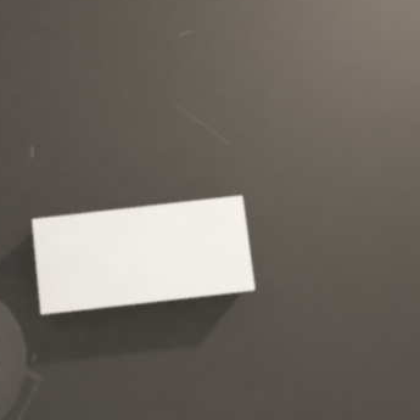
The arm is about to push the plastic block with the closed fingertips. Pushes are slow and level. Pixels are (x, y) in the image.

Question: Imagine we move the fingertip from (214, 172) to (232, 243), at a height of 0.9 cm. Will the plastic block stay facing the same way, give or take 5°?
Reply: No.
